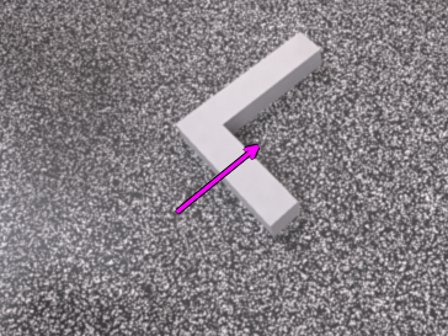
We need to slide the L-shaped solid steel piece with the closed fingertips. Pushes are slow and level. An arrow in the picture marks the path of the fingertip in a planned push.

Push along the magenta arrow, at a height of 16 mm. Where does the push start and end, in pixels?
From [178, 211] to [256, 147]

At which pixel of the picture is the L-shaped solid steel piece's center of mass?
[250, 125]

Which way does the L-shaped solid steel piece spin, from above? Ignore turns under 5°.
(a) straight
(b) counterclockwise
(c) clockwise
b
